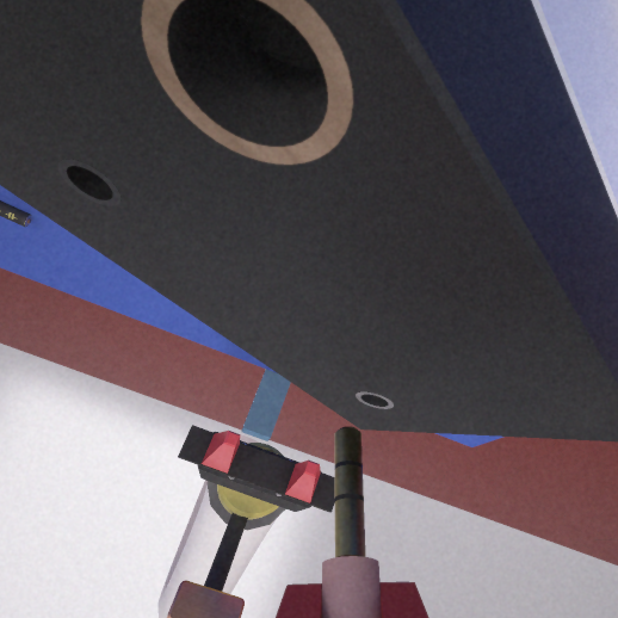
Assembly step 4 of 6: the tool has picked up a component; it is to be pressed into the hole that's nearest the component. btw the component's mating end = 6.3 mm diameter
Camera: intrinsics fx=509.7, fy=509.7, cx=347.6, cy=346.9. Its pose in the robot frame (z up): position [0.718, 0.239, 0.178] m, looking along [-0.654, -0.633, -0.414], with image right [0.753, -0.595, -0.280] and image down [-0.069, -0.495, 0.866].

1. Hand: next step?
Swing the component's tail end 16.2° left and 12.0° away from the camera, pivoting on its leading end. Shift the component 4.1 mm right and 0.9 mm toward the camera. Then slide it straight in.
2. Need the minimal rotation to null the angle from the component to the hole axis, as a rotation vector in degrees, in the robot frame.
[-2, -20, 0]
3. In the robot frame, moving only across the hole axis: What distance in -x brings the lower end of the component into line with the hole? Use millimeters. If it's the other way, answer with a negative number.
-3.7
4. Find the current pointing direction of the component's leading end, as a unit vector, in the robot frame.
[-0.34, 0.04, -0.94]
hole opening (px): [374, 400]
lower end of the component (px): [347, 430]
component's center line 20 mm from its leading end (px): [349, 514]
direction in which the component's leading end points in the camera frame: [-0.02, -0.81, 0.59]
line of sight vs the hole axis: 70.4°
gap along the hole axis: 8.9 mm
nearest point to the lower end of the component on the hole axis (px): [364, 434]
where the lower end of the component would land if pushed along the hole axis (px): [358, 396]
